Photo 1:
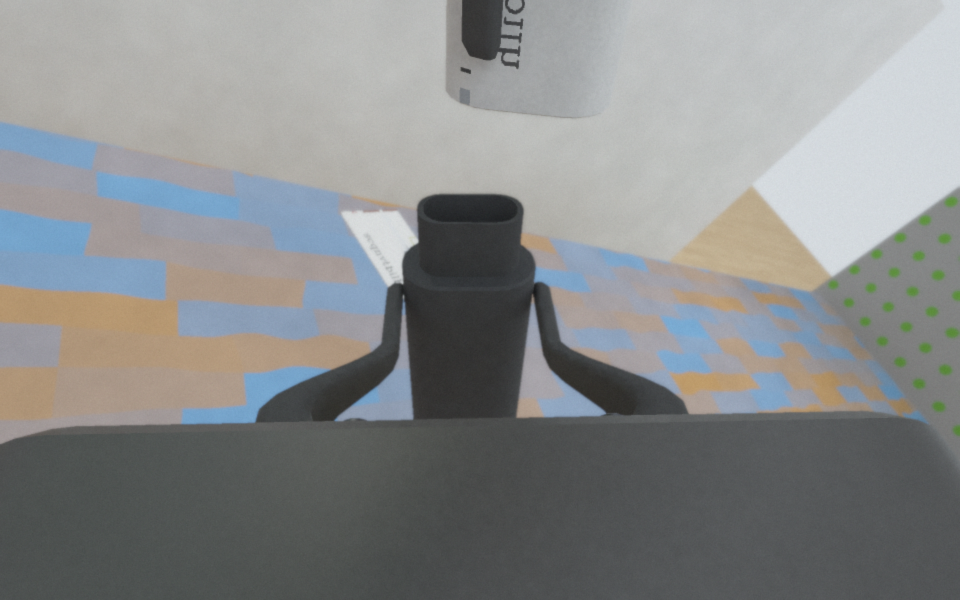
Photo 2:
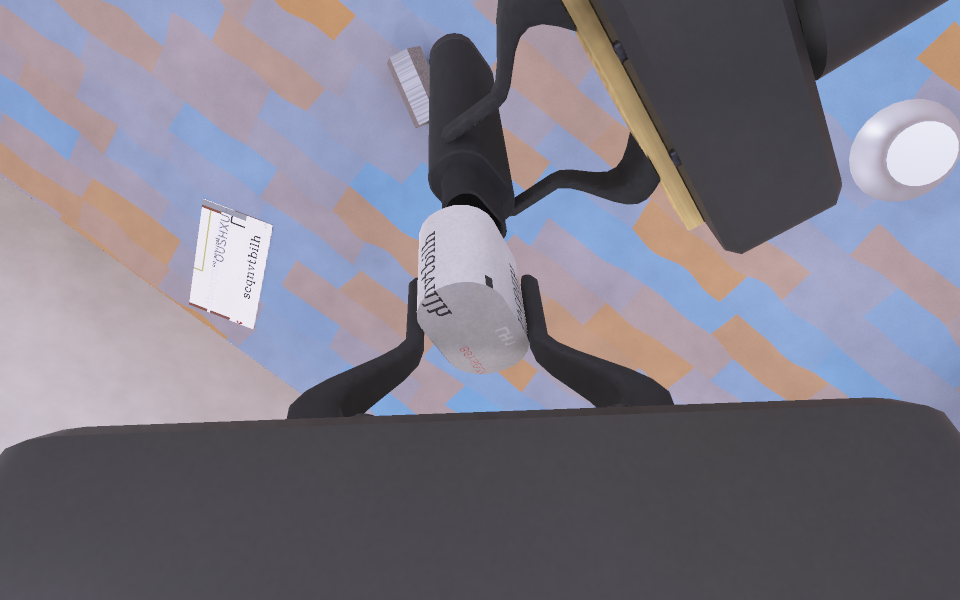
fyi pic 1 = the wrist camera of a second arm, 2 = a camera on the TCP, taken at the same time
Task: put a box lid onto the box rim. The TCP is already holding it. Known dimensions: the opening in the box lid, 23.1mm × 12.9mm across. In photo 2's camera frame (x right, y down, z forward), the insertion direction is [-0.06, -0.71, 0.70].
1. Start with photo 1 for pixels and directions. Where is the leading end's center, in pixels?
(527, 93)
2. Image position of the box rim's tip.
(470, 208)
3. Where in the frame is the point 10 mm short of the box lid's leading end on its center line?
(534, 30)
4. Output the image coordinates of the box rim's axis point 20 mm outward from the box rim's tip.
(473, 112)
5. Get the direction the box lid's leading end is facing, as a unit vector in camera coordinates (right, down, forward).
[-0.05, 0.74, 0.67]
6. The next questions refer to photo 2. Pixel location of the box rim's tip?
(475, 220)
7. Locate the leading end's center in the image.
(469, 252)
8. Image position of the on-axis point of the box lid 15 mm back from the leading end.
(472, 296)
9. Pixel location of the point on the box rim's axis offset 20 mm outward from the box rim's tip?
(479, 267)
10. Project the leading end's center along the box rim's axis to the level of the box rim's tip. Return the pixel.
(464, 192)
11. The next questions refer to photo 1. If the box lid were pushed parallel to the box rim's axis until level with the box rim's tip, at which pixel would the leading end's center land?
(516, 216)
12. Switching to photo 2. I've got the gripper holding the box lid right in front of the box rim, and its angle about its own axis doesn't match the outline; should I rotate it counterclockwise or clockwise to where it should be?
Rotate it 10° counterclockwise.
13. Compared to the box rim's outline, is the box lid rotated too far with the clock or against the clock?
with
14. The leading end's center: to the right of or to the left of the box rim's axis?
Left
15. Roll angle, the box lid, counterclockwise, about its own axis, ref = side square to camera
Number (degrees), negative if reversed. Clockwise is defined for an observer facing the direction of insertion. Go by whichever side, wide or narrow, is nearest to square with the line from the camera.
23
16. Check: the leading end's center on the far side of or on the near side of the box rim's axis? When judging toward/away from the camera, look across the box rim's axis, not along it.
Near side
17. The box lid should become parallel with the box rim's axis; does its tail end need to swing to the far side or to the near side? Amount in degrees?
1° to the far side
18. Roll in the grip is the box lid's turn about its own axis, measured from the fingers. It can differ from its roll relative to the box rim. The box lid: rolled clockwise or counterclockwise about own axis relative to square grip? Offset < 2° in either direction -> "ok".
Counterclockwise
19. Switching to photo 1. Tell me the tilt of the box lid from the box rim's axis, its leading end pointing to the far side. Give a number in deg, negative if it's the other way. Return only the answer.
1
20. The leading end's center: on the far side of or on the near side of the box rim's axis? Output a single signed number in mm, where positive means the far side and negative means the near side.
-2.2
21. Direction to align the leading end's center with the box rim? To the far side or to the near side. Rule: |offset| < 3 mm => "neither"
neither
